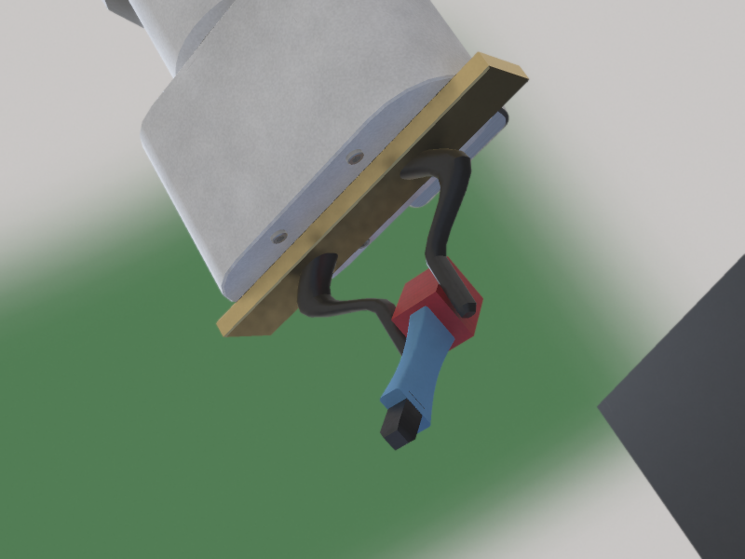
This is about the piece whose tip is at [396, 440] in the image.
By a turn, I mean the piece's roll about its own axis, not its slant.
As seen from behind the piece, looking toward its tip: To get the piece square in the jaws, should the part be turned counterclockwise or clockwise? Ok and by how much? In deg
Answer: Clockwise, 9°

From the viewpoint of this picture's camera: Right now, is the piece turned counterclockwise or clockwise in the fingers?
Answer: Clockwise

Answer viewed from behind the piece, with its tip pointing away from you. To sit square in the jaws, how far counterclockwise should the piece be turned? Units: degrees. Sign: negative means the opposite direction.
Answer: -9

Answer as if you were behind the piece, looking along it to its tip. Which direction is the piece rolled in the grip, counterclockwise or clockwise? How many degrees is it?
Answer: Counterclockwise, 9°
